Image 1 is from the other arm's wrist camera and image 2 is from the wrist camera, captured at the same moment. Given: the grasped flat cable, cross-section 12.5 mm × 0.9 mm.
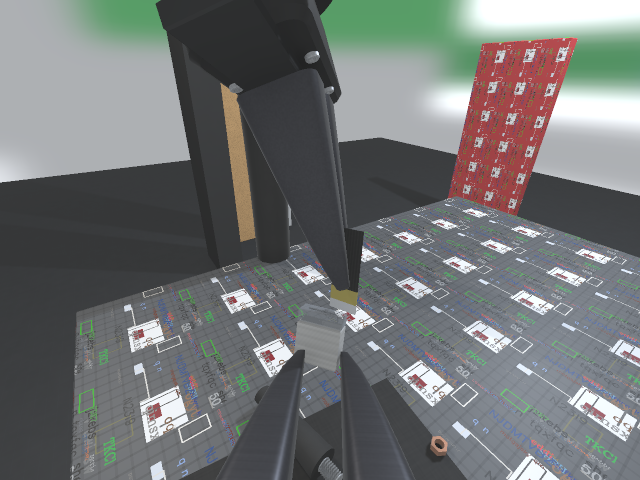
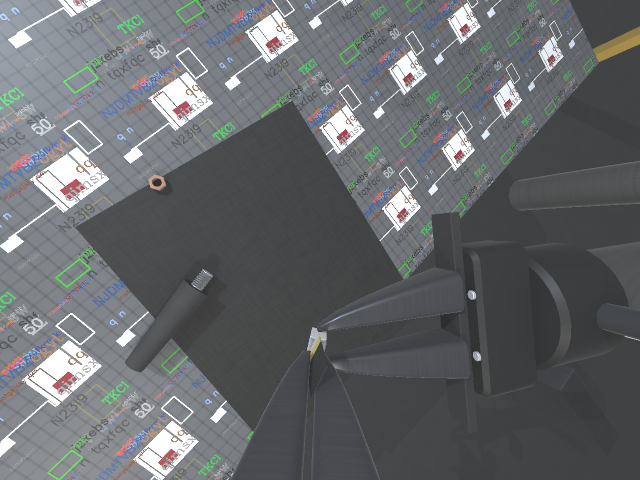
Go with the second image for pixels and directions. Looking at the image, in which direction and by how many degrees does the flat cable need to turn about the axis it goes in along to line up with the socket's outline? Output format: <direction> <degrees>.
counterclockwise 14.2
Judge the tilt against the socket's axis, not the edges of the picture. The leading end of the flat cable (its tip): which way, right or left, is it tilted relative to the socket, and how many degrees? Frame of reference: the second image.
Left, 6.4°
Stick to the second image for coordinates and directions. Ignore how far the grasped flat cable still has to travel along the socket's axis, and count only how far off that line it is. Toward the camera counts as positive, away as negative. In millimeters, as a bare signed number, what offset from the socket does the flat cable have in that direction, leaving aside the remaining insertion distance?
8.0
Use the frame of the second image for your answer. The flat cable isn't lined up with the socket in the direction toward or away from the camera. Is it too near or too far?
Too near
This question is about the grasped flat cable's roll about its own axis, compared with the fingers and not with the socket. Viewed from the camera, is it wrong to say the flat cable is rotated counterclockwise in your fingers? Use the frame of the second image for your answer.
Yes
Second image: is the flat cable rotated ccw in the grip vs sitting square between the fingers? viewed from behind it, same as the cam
no
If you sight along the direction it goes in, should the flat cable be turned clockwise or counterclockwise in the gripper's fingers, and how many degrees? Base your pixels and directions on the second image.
Counterclockwise, 23.8 degrees
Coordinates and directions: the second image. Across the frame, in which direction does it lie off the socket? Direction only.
left
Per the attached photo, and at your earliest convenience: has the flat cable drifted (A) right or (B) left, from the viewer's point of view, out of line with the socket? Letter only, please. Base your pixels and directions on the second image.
B
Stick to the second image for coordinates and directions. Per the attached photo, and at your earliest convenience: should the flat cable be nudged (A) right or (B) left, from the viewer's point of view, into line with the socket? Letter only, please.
A
